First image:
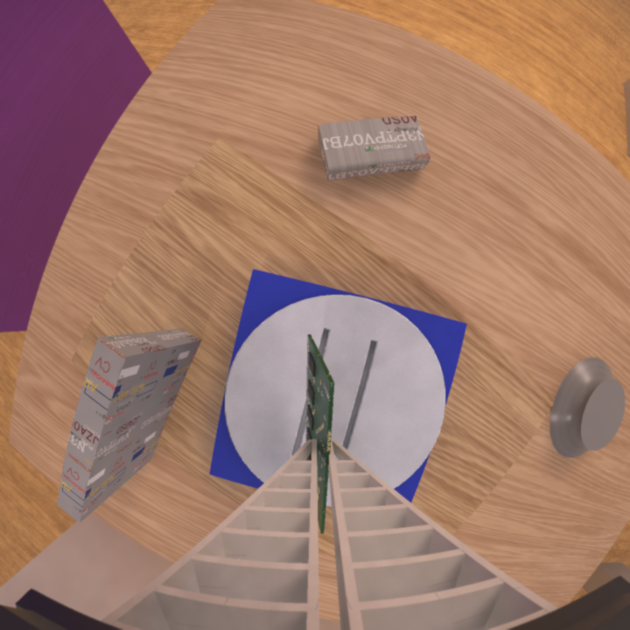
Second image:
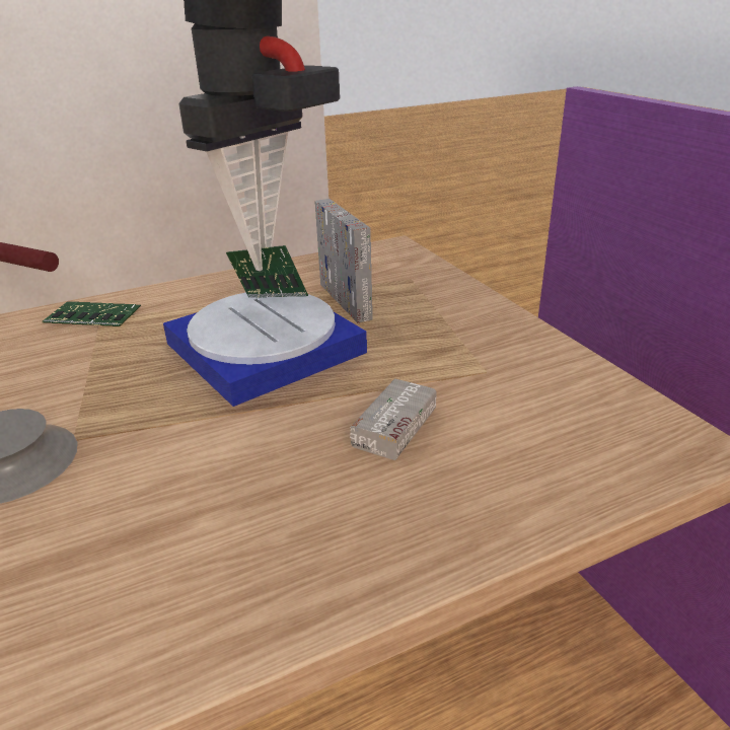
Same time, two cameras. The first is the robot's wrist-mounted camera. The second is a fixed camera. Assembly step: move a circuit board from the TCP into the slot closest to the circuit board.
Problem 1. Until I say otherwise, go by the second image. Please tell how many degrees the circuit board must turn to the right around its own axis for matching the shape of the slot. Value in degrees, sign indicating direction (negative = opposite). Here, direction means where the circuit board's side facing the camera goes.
-14
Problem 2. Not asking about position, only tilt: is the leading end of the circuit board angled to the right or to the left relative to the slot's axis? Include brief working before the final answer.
Leading end at (277, 296)
30 mm back along its center line: (263, 267)
If it were straight, that would be at (273, 266)
The difference has a component of 10.9 px to the left
At about 1.12 px/mm, that's 10.9 / 1.12 = 9.7 mm
Its back end leans asin(9.7 / 30) = 19° that way, so its leading end points to the right
=> Right
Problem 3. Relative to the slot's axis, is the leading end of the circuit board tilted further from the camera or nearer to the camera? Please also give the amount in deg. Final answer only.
Nearer, 6°
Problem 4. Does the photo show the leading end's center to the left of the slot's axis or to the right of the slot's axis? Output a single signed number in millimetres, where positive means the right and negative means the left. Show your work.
Leading end at (277, 296), slot at (278, 314)
Gap along the axis ≈ 18.4 mm
Pushed straight in, it lands at (279, 314)
Its miss has a component of 0.5 px to the right
Scale that way ≈ 1.07 px/mm
Offset = 0.5 / 1.07 = 0.5 mm
=> 0.5
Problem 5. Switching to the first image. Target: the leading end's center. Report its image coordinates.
(307, 410)
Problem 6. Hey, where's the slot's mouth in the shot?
(308, 402)
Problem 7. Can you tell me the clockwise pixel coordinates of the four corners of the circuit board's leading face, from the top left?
(307, 338), (310, 338), (307, 467), (305, 467)
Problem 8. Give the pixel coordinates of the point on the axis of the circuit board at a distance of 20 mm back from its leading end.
(314, 433)
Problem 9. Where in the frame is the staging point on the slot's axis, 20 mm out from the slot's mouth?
(307, 412)
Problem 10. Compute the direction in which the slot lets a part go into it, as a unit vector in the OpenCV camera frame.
[0.00, 0.00, 1.00]
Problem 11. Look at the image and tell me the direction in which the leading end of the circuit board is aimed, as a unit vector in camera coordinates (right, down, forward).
[-0.18, -0.29, 0.94]
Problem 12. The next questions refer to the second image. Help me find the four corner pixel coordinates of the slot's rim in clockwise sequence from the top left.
(254, 299), (257, 298), (305, 330), (302, 331)
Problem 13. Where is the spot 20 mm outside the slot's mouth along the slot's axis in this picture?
(276, 295)
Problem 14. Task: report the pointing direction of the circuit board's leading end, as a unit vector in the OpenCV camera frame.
[0.36, 0.82, 0.44]
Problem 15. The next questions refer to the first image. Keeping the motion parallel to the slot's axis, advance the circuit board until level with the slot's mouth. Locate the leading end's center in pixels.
(308, 401)
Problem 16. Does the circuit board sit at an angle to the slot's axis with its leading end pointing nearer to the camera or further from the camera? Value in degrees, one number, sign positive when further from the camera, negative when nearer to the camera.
-16
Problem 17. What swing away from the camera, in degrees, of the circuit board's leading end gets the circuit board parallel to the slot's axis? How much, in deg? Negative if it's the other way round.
16
